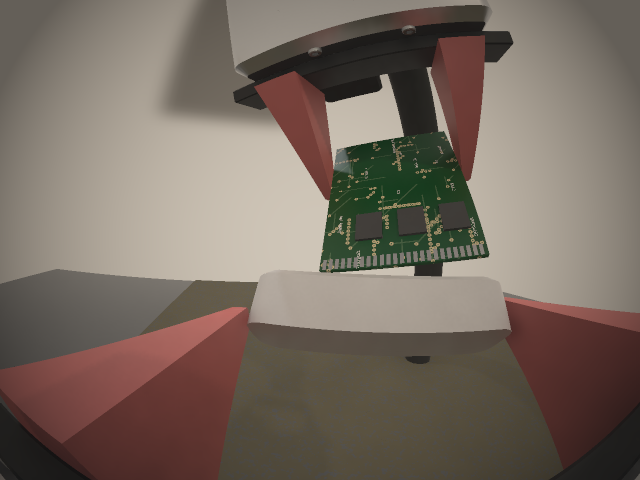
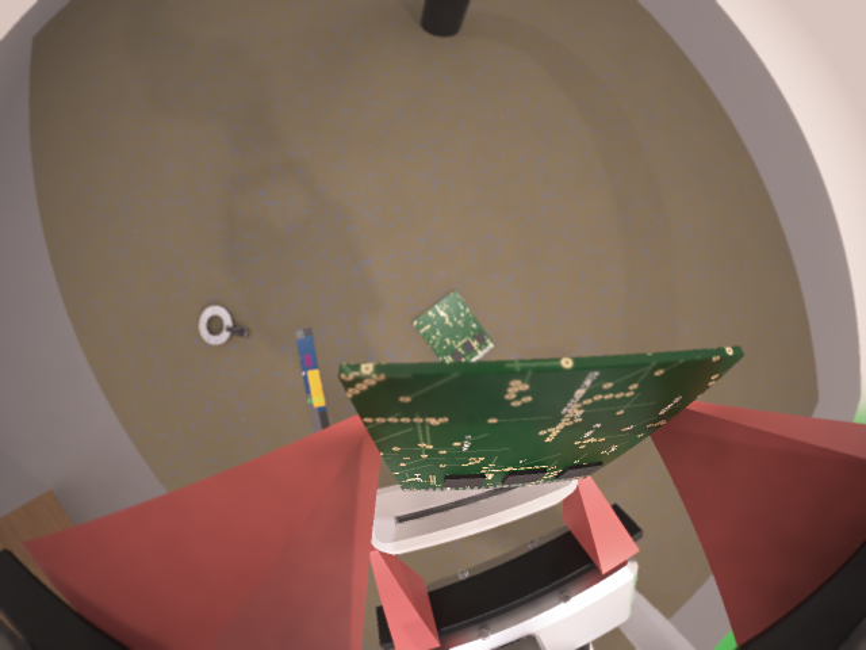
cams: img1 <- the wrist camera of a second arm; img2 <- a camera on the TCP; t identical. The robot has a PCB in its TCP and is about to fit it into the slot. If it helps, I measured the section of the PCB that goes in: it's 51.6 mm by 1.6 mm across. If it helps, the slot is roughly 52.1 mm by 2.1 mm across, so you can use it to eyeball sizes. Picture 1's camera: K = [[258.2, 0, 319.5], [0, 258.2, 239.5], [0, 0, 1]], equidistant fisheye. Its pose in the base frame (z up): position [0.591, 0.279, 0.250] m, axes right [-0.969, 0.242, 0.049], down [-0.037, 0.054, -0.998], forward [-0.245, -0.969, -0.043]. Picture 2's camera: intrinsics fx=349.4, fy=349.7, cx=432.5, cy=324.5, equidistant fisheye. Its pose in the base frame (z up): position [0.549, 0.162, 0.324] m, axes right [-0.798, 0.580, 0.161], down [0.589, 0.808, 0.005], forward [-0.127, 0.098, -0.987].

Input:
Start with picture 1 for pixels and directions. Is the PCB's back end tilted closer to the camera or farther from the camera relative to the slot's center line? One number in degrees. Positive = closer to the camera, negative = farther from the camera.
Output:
3
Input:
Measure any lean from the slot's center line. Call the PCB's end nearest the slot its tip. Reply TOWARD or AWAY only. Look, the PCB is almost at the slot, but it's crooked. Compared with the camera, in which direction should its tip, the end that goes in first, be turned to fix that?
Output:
TOWARD
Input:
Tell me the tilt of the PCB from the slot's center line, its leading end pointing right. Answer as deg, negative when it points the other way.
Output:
-1
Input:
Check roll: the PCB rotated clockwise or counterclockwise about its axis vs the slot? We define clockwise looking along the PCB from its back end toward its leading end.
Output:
clockwise
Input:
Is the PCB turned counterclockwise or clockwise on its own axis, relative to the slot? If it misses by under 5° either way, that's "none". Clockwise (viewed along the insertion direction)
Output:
clockwise
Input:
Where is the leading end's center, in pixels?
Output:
(403, 265)
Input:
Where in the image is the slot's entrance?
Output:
(391, 287)
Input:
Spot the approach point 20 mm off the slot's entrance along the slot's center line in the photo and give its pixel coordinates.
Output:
(389, 232)
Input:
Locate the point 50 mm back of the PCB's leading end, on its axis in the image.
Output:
(393, 160)
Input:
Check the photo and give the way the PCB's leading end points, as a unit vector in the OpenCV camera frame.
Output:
[-0.13, 0.80, -0.58]
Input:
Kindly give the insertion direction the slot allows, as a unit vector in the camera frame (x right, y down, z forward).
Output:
[-0.12, 0.77, -0.63]
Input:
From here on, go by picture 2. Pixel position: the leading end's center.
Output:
(497, 485)
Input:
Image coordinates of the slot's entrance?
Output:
(482, 495)
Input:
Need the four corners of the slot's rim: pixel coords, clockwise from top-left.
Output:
(395, 516), (560, 464), (562, 469), (397, 522)
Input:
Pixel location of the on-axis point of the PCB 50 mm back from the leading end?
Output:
(547, 420)
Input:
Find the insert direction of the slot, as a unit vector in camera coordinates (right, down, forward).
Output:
[0.05, 0.64, 0.77]
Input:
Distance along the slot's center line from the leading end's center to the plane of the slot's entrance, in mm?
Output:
7.5 mm
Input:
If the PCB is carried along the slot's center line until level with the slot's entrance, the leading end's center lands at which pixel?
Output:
(494, 491)
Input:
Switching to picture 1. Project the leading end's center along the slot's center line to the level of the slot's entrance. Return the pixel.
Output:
(404, 288)
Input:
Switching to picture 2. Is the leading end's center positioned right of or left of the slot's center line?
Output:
right
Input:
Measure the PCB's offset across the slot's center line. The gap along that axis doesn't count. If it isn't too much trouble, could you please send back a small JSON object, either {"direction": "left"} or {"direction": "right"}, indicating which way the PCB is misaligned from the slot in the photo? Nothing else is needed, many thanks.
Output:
{"direction": "right"}
